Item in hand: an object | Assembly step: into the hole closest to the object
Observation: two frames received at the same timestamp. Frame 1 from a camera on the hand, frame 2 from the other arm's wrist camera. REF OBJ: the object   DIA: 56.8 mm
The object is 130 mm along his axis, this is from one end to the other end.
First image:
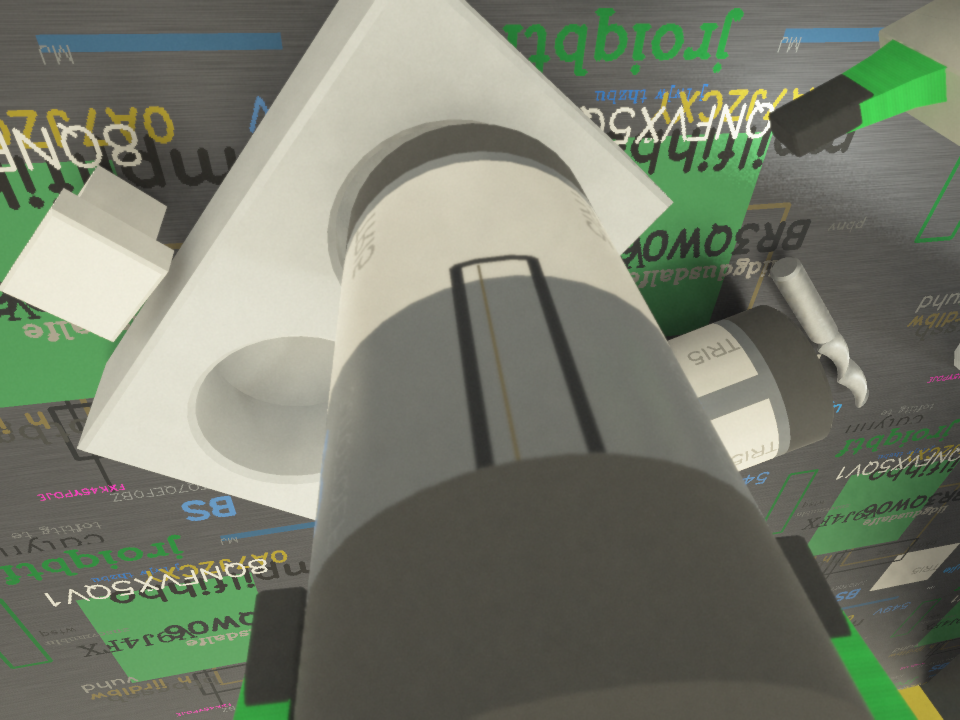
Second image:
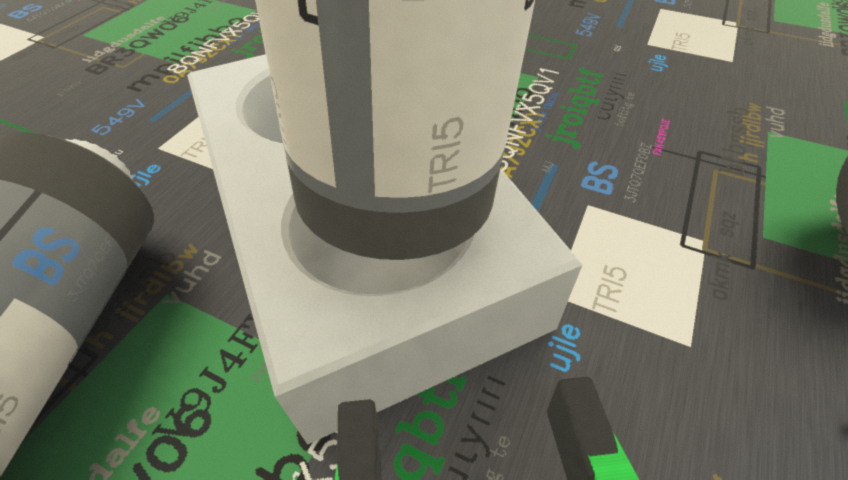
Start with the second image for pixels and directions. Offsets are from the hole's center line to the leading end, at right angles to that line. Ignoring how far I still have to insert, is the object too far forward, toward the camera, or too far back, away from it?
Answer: It's too far forward.

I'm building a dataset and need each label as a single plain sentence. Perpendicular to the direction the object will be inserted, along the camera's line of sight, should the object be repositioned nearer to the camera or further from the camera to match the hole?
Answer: It should be repositioned further from the camera.

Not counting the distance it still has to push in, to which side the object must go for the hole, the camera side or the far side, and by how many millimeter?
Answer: To the far side, 6.0 mm.

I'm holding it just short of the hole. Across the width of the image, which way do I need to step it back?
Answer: To the left.

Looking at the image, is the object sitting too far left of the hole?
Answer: No

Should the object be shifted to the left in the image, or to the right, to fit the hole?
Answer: It should be shifted to the left.

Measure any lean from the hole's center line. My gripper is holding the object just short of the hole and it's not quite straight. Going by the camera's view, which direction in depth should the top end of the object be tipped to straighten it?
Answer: Toward the camera

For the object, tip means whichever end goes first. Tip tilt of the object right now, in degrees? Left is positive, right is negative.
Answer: +4°
